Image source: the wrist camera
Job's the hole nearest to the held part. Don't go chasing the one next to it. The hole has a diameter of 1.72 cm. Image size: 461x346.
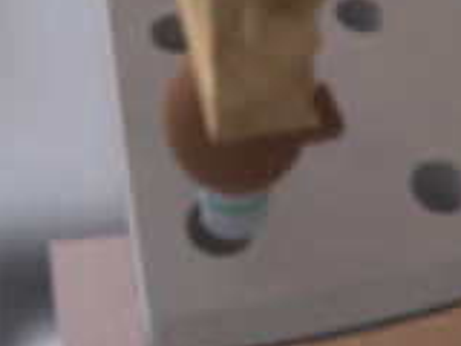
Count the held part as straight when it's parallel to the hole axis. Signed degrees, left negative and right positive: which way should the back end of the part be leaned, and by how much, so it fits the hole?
+5°
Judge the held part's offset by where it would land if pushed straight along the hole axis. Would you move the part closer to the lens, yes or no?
No
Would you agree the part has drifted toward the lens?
Yes
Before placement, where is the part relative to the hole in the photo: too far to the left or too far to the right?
It's too far to the right.
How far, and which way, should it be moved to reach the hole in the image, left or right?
2.8 mm left
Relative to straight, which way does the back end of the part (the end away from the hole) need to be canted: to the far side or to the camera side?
Camera side
